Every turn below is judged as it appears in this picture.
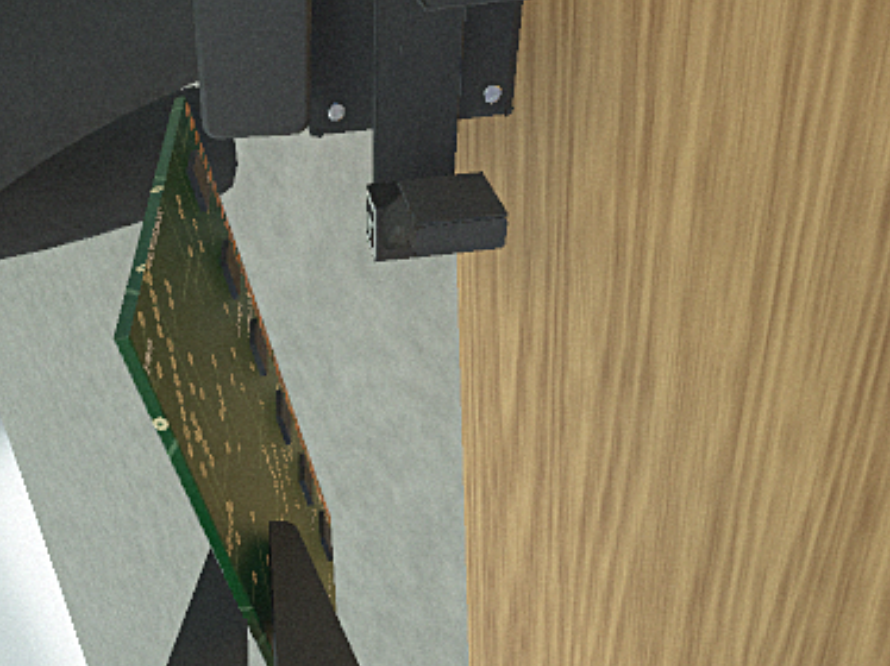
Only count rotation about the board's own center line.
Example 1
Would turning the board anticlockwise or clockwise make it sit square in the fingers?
clockwise

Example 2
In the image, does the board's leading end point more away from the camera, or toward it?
away
